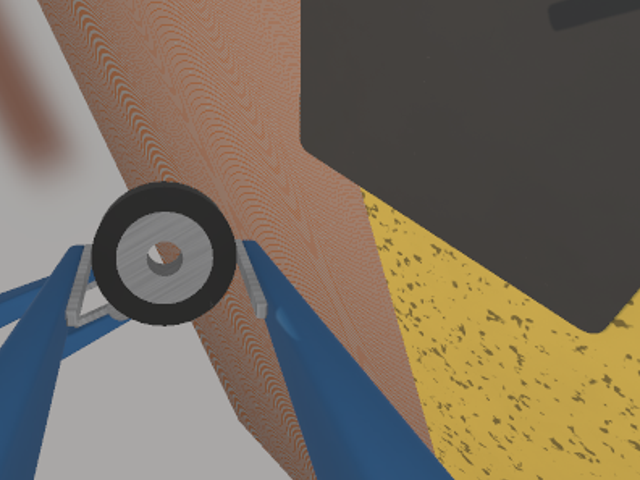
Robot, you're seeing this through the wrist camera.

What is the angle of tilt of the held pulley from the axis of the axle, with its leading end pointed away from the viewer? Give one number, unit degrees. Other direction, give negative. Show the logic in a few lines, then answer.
If it were straight, the held pulley would be seen about 19° from end-on
It's seen about 17° from end-on
Its rear end leans 19 - 17 = 2° toward the viewer, so its leading end points away from the viewer
=> 2
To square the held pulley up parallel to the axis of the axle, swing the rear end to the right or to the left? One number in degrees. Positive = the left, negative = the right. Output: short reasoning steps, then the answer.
Leading end at (164, 247)
10 mm back along its center line: (164, 258)
If it were straight, that would be at (163, 259)
The difference has a component of 1.1 px to the right
At about 3.57 px/mm, that's 1.1 / 3.57 = 0.3 mm
Its rear end leans asin(0.3 / 10) = 2° that way, so its leading end points to the left
=> 2
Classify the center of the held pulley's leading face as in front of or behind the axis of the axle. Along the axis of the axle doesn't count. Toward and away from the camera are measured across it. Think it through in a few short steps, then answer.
Leading end at (164, 247), axle at (120, 308)
Gap along the axis ≈ 1.9 mm
Pushed straight on, it lands at (164, 245)
Its miss has a component of 68.6 px toward the viewer
Scale that way ≈ 3.02 px/mm
Offset = 68.6 / 3.02 = 22.7 mm
=> In front
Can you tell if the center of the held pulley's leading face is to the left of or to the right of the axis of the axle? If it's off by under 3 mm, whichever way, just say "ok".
Right
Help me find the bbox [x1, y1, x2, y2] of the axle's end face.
[108, 297, 132, 319]
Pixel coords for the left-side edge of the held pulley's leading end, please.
(96, 238)
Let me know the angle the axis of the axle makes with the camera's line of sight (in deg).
26°
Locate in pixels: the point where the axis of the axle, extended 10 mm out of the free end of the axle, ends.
(117, 323)
